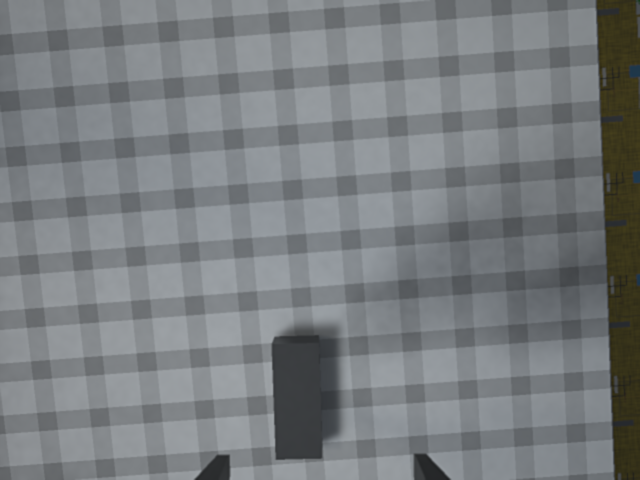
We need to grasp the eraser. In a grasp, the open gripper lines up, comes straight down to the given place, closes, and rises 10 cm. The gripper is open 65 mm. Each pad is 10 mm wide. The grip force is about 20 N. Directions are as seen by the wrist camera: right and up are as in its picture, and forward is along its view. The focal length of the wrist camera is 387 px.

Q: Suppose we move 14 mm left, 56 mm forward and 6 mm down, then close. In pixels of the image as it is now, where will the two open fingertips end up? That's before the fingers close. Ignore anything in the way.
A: (228, 413) and (358, 412)

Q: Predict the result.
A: It's held firmly, and lifts cleanly.
